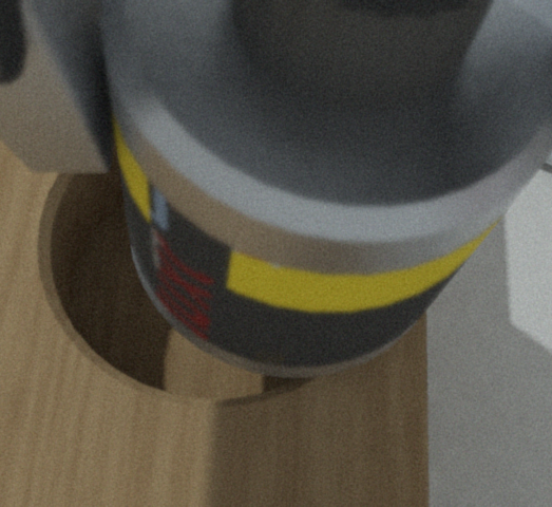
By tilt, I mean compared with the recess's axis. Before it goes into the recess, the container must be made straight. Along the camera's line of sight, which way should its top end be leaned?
Away from the camera
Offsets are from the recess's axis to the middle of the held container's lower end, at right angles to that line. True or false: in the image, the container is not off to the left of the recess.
True
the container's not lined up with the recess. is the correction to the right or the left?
to the left
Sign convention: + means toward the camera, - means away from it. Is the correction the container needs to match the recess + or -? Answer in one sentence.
The correction is +.
